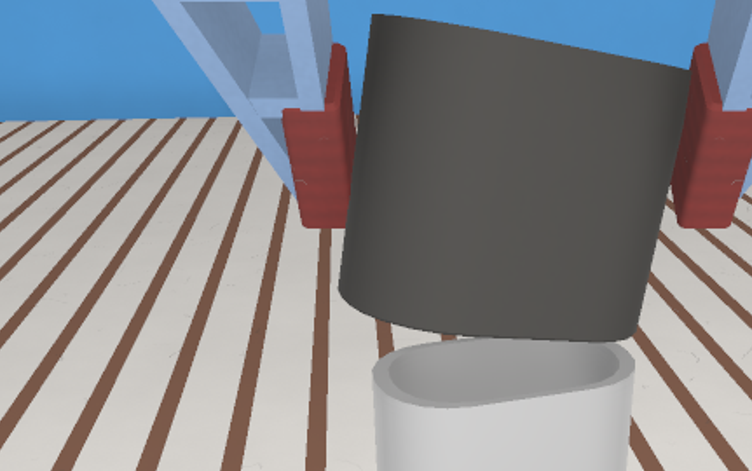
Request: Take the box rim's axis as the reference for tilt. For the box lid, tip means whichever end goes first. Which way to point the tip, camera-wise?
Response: Away from the camera.
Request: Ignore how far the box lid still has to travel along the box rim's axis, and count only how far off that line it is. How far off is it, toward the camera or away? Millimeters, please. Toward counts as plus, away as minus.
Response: -1.1 mm
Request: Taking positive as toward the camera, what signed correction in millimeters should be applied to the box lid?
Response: +1.1 mm
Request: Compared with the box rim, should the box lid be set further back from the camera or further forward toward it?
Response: Further forward
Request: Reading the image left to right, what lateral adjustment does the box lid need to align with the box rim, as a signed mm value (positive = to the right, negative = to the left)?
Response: +1.8 mm
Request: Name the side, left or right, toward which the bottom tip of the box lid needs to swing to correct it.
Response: right
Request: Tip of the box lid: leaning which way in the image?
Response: Left
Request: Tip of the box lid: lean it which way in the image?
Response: Right
